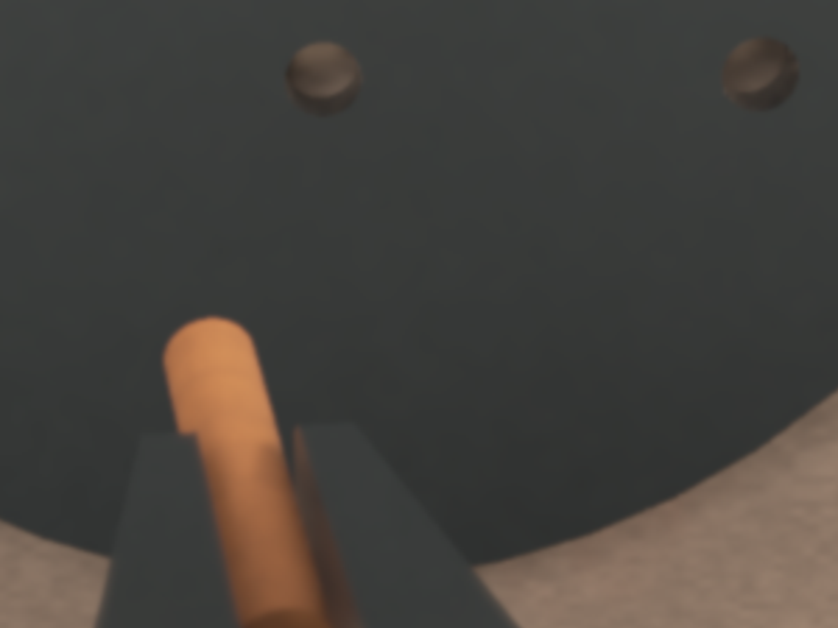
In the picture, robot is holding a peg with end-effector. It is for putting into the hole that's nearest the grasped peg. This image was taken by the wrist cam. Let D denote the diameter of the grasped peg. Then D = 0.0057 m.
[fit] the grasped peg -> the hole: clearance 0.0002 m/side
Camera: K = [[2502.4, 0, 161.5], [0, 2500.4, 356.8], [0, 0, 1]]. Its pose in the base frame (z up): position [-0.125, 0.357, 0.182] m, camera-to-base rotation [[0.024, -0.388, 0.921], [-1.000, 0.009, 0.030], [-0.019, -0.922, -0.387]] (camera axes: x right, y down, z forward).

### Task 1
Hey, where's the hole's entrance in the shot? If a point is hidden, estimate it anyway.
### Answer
[323, 80]
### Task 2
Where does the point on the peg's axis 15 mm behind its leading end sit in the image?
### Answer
[244, 496]
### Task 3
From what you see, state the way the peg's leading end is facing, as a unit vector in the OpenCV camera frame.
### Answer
[-0.12, -0.54, 0.83]
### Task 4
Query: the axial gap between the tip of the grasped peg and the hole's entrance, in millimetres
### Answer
45.5
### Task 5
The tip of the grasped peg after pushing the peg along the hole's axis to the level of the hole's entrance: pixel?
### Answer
[212, 137]
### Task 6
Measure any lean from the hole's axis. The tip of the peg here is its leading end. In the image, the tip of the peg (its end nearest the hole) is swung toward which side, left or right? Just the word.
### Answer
left
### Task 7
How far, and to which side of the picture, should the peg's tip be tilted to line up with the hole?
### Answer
8° to the right
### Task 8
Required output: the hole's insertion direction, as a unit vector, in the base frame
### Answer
[1.00, 0.00, 0.00]
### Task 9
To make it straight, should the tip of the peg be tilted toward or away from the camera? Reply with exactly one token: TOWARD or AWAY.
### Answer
AWAY
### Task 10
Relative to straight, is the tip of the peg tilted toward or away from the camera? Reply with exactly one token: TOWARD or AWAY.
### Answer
TOWARD
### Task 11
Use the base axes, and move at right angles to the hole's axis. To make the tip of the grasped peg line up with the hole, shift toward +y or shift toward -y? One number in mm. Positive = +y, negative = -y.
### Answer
-8.8
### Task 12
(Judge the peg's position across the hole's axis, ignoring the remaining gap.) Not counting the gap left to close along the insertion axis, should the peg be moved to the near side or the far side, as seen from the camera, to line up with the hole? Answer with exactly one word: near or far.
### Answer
near
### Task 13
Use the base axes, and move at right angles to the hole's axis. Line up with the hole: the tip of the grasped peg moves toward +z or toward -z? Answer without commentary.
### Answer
+z
